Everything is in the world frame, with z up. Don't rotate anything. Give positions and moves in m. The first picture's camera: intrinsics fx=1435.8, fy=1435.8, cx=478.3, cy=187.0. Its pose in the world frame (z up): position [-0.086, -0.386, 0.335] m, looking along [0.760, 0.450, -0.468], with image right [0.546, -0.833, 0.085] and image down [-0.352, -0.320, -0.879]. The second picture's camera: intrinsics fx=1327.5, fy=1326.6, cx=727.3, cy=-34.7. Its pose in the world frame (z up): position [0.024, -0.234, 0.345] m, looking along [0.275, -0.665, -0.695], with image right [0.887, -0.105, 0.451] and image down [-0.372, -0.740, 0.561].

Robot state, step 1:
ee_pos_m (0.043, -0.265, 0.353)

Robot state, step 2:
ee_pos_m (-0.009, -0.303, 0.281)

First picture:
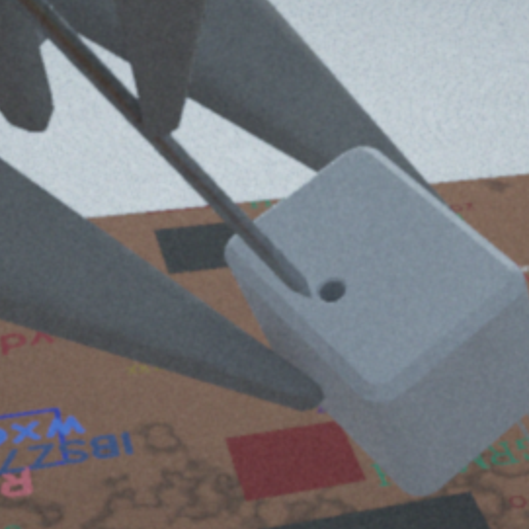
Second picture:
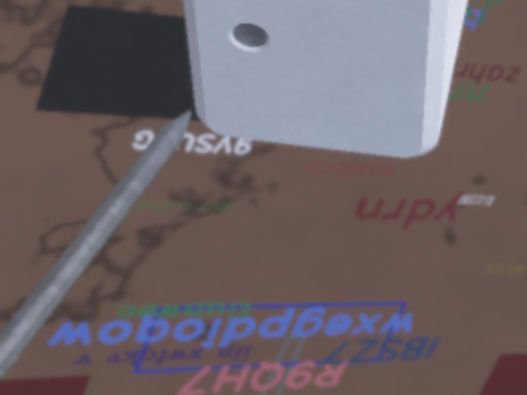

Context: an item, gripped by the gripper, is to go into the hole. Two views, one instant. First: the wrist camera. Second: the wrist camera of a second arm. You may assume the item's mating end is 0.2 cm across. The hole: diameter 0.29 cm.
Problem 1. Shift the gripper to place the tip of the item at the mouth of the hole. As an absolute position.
(-0.003, -0.301, 0.278)

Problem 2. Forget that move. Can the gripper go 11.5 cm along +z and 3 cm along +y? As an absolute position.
(-0.009, -0.273, 0.396)
